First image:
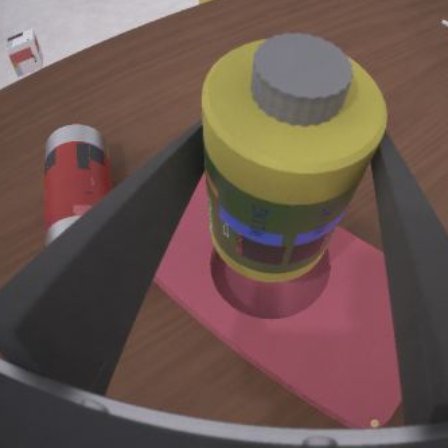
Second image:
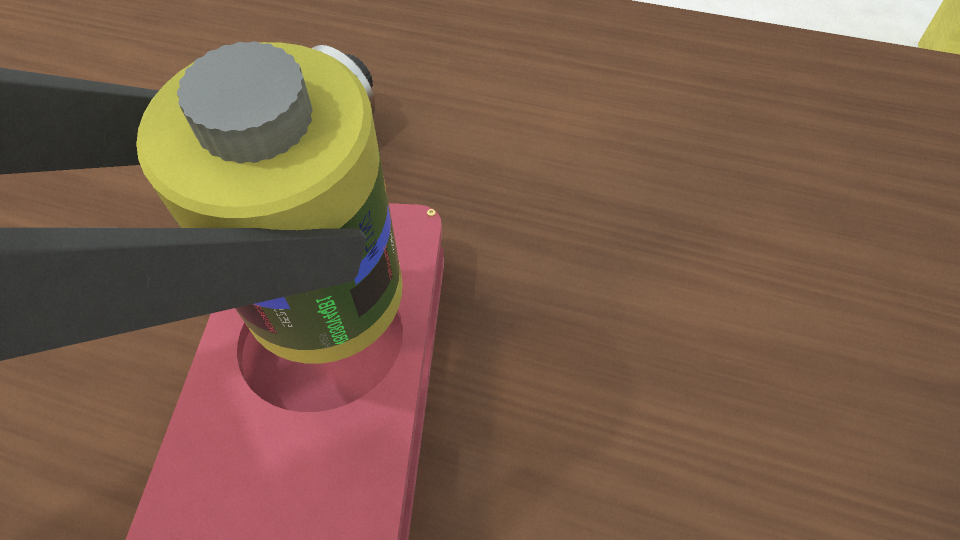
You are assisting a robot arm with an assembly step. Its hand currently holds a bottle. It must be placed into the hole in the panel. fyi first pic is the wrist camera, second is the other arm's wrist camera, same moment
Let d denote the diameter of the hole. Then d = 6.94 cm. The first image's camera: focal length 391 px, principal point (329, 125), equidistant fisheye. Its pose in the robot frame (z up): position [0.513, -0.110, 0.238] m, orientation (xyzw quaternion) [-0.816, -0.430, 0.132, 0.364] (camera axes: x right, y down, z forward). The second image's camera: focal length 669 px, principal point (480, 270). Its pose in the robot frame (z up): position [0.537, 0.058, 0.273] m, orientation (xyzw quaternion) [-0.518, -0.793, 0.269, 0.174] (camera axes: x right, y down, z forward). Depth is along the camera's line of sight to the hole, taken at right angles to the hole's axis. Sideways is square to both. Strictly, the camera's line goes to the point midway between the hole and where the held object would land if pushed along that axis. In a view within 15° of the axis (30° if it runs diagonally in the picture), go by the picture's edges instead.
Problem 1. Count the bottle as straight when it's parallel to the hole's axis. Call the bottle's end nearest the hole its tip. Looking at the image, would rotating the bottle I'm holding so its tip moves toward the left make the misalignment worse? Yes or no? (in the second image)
No

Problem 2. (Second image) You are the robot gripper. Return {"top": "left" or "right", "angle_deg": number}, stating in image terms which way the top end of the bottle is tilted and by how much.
{"top": "left", "angle_deg": 2}

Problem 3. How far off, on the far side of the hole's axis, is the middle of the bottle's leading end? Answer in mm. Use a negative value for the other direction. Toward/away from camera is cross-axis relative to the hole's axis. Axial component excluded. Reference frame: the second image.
1

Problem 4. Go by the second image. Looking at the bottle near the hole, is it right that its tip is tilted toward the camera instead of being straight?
No

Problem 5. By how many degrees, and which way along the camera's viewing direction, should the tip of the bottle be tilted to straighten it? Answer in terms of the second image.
7° toward the camera

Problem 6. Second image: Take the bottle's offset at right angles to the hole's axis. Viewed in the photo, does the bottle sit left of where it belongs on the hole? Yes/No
No

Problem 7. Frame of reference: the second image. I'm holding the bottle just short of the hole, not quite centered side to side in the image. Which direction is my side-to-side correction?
Leftward.
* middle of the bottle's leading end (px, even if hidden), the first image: (269, 227)
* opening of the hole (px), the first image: (270, 261)
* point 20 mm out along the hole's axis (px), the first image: (269, 246)
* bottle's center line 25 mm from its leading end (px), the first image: (274, 204)
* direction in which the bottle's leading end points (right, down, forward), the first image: [-0.21, 0.66, 0.72]
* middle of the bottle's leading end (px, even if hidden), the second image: (324, 292)
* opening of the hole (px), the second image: (320, 336)
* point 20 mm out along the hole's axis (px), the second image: (311, 310)
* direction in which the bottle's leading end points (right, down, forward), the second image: [-0.01, 0.50, 0.87]
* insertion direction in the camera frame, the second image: [0.00, 0.61, 0.79]
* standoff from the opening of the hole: 28 mm
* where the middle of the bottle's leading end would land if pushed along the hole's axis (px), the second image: (336, 329)
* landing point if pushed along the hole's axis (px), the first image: (271, 251)

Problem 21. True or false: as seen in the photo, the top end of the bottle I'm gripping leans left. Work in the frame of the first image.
False

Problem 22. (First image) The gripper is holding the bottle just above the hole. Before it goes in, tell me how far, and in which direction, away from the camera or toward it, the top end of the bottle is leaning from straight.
4 degrees, toward the camera
